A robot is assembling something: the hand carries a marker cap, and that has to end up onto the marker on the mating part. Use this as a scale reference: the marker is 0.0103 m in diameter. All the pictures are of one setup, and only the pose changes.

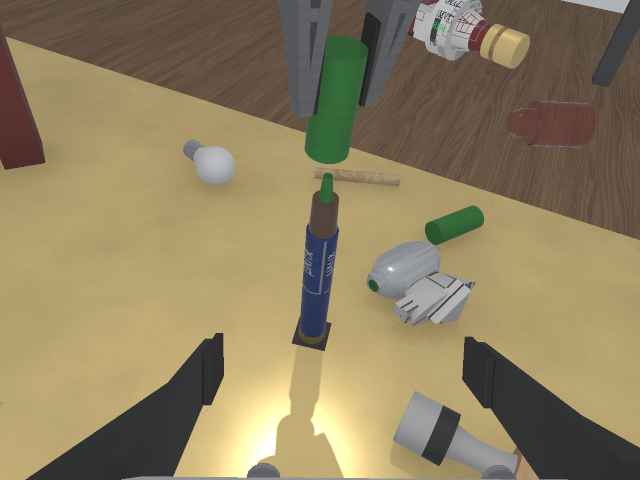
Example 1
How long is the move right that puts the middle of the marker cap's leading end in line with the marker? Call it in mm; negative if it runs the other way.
1.3
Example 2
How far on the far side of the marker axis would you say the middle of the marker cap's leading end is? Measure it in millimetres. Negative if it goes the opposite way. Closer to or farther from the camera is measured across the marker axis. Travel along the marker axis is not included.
1.4
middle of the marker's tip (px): [328, 175]

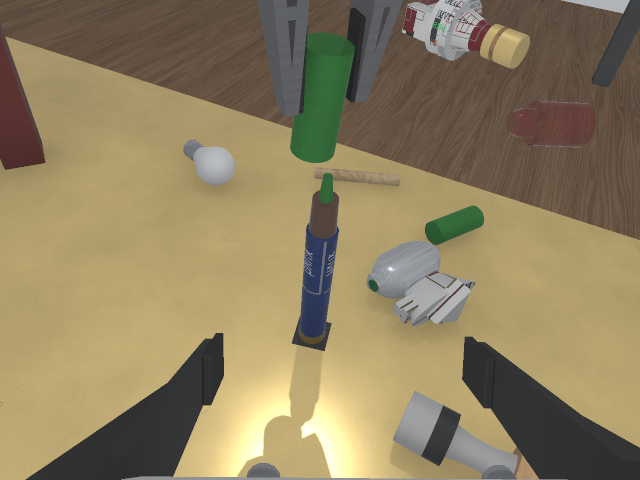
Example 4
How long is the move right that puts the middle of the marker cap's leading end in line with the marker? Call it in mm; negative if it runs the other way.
5.8
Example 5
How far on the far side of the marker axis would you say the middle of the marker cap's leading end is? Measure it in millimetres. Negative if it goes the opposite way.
0.3
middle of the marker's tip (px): [328, 175]
